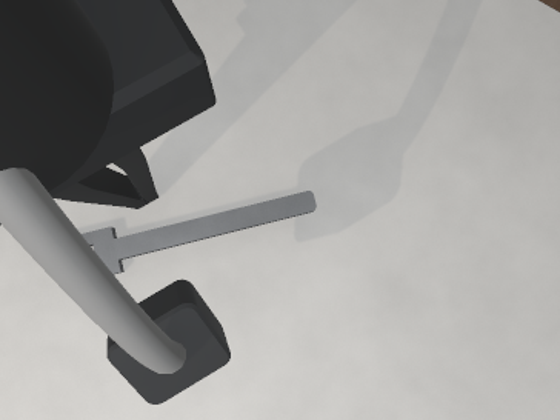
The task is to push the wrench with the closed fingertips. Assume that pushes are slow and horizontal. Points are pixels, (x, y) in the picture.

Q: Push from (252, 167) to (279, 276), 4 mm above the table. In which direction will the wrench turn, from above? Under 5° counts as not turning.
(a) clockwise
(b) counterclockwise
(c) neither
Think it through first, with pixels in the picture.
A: In the picture, it goes mostly down.
The center of mass is at (182, 233).
The push's line passes right of the center of mass.
Pushing down, right of the center of mass, turns it clockwise.
Answer: a
